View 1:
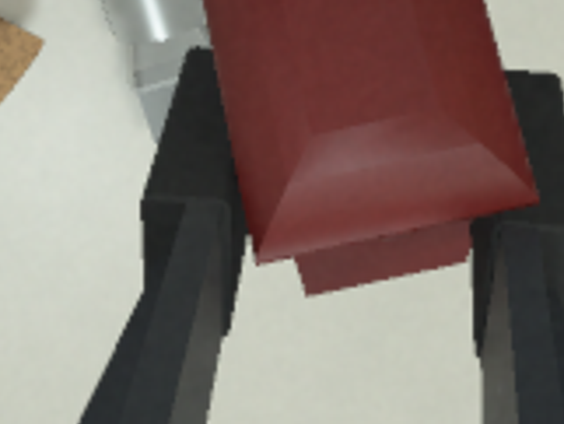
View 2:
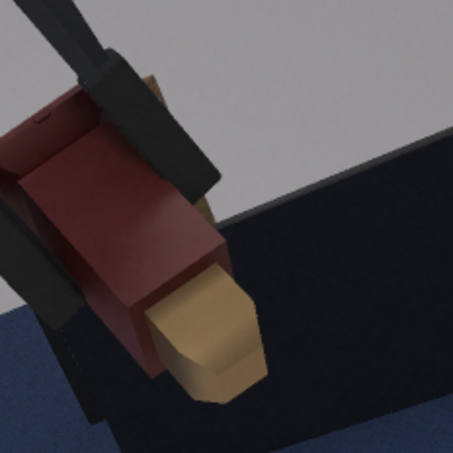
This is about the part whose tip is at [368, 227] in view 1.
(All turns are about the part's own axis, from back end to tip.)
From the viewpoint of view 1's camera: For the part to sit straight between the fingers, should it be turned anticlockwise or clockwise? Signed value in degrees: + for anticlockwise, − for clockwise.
-17

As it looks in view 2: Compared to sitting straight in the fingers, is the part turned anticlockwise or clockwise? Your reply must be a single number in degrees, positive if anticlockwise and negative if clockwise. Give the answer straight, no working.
-17

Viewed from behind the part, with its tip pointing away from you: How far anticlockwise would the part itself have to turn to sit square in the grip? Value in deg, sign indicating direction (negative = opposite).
-17

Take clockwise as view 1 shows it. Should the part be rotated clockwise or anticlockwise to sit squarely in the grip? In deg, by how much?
17° clockwise
